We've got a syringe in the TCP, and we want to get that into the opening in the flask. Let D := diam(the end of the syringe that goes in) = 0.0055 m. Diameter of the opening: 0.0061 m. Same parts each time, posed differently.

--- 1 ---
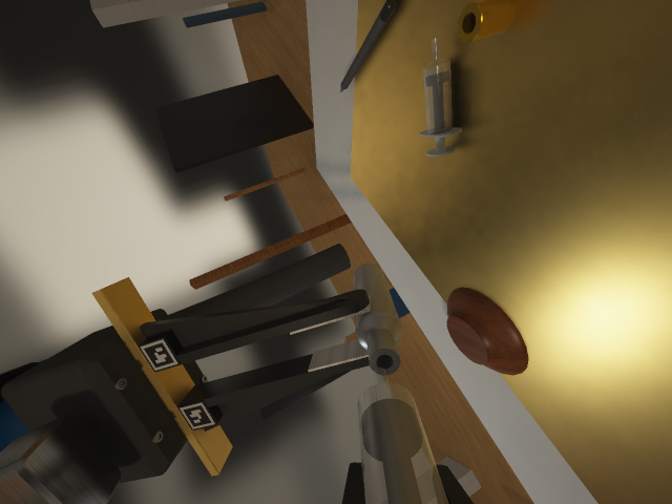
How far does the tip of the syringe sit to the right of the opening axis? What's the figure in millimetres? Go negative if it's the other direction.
-3
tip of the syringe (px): (379, 372)

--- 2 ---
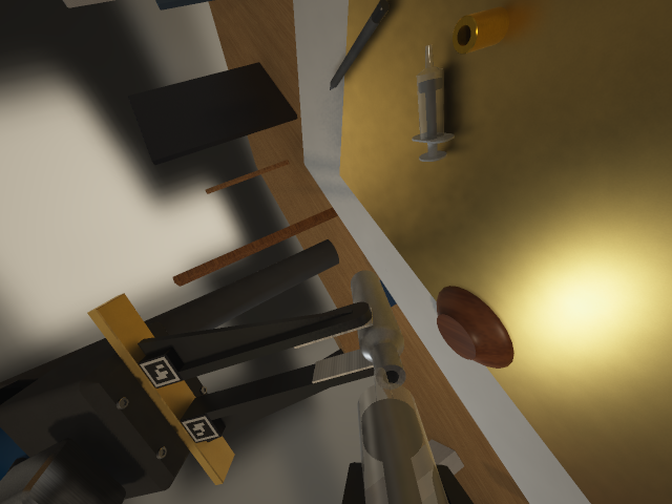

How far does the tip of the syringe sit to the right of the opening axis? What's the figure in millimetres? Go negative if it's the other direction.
-4
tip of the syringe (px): (379, 372)
